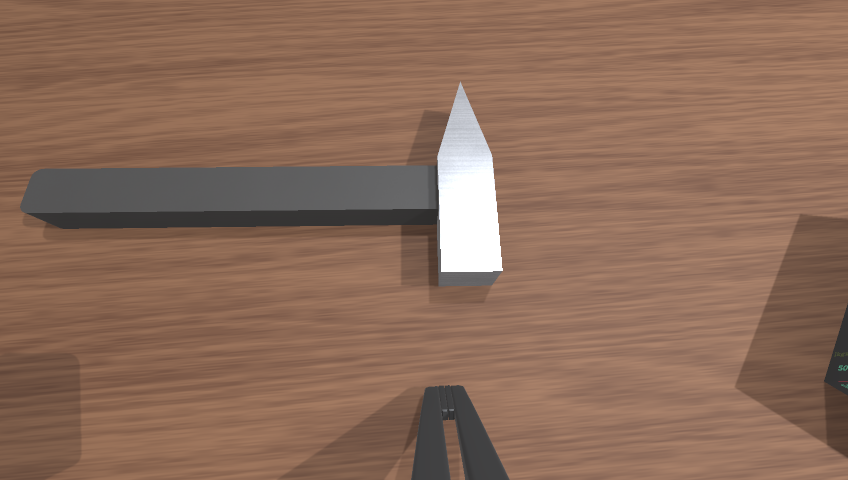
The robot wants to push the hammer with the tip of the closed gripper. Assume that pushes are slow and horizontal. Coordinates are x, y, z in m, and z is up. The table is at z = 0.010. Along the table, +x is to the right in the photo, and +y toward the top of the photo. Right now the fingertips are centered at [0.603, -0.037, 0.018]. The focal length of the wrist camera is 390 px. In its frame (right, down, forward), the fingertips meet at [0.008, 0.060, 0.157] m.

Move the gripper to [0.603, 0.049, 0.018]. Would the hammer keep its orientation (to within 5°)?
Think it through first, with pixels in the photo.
The push goes from [444, 389] to [440, 197].
In the photo, it goes mostly up.
The center of mass is at [438, 198].
The push's line passes through the center of mass.
Pushing up, through the center of mass, slides it with almost no turn.
Answer: Yes.
